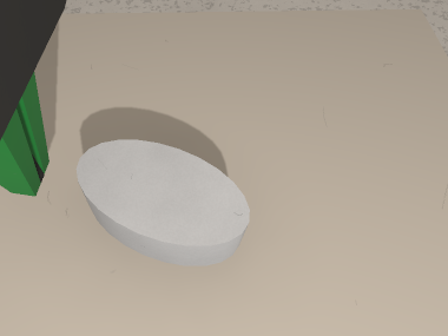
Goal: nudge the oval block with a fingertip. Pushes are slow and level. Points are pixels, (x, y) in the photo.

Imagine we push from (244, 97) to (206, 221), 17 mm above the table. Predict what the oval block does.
It slides, and turns clockwise by about 40° (seen from above).
